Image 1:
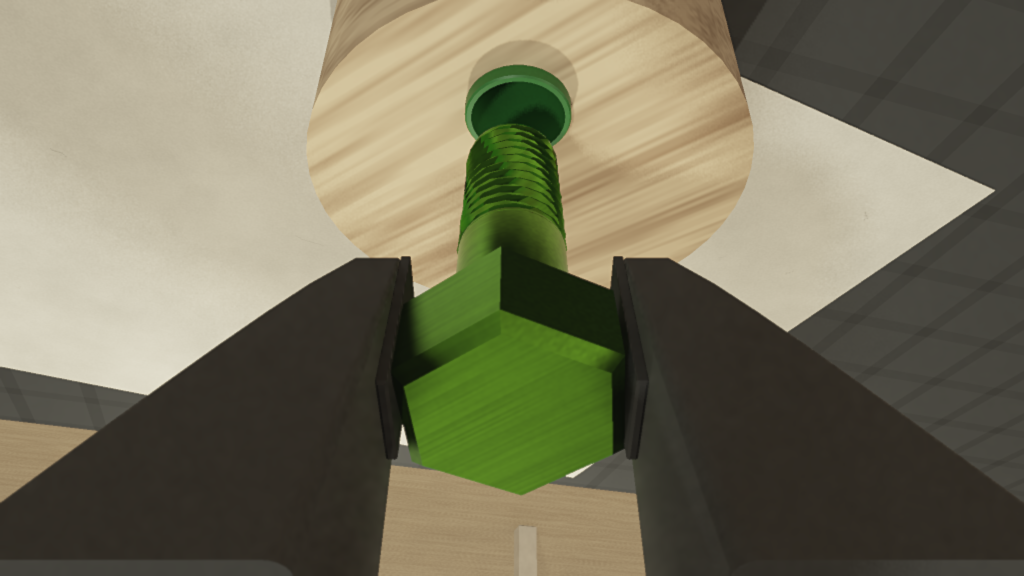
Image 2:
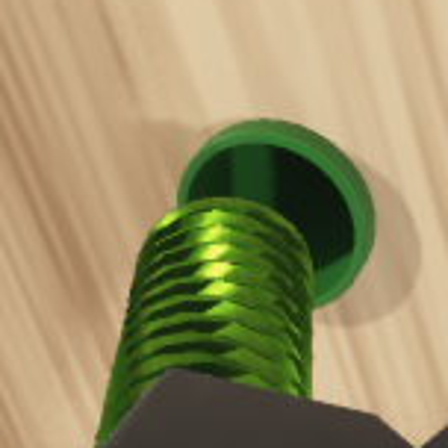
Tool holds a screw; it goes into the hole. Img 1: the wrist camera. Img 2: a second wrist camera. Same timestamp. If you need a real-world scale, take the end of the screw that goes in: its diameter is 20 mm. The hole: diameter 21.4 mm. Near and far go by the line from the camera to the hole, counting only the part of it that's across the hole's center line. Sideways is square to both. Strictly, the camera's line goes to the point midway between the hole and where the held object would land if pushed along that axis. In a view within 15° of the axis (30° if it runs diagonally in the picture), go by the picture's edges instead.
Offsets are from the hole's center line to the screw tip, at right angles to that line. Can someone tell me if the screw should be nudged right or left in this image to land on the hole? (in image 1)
It should be nudged right.

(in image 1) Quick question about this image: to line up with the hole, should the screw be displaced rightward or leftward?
It should be displaced rightward.

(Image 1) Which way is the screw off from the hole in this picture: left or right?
left

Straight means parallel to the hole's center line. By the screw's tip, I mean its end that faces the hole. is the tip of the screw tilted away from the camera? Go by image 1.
yes

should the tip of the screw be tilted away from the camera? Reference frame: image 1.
no

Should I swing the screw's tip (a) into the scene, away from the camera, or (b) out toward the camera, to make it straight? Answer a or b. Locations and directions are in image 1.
b
